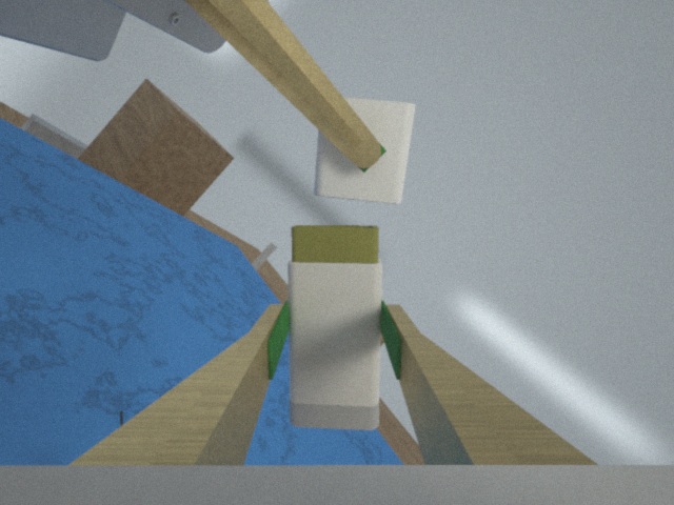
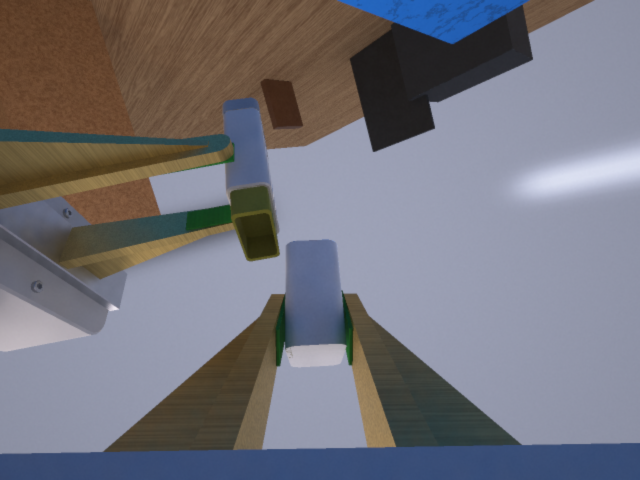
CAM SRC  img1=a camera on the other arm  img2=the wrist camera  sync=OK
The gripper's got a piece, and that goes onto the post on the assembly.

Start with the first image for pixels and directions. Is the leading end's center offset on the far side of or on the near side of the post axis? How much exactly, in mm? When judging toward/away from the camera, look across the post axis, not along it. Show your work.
The first image: leading end at (357, 197), post at (335, 226)
The second image: leading end at (311, 262), post at (257, 237)
Let g be the gap along the axis, d the offset away from the first image's camera, and s the offset to the right in the first image
s ≈ 7.7 mm
In the first image it looks 11.3 mm out along the axis: 1.0 g + 0.06 d = 11.3
In the second image it looks 18.6 mm across the axis (right is positive): 0.99 d + 0.14 s = 18.6
Solving: g = 10.2 mm, d = 17.7 mm
=> 17.7 mm to the far side

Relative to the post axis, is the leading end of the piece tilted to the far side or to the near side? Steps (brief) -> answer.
If it were straight, the piece would be seen about 91° from end-on
It's seen about 83° from end-on
Its tail end leans 91 - 83 = 8° to the near side, so its leading end points to the far side
=> Far side

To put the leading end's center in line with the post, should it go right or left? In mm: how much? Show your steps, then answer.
Leading end at (357, 197), post at (335, 226)
Gap along the axis ≈ 10.2 mm
Pushed straight on, it lands at (356, 223)
Its miss has a component of 21.0 px right
Scale that way ≈ 2.74 px/mm
Offset = 21.0 / 2.74 = 7.7 mm
=> 7.7 mm left

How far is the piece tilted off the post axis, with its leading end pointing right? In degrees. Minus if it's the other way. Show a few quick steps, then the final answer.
Leading end at (357, 197)
30 mm back along its center line: (366, 114)
If it were straight, that would be at (358, 116)
The difference has a component of 7.6 px right
At about 2.73 px/mm, that's 7.6 / 2.73 = 2.8 mm
Its tail end leans asin(2.8 / 30) = 5° that way, so its leading end points left
=> -5

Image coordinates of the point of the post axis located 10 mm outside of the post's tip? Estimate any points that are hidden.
(335, 196)

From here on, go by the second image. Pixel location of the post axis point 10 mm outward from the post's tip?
(260, 260)

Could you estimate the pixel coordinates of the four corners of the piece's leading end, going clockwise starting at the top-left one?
(284, 240), (337, 238), (333, 279), (290, 281)

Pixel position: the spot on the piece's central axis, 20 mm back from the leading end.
(314, 315)

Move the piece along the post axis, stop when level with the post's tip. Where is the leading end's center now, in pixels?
(306, 241)

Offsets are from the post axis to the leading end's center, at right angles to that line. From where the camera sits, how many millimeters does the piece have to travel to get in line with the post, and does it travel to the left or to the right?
18.0 mm, to the left

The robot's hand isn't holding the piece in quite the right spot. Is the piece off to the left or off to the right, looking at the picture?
It's off to the right.
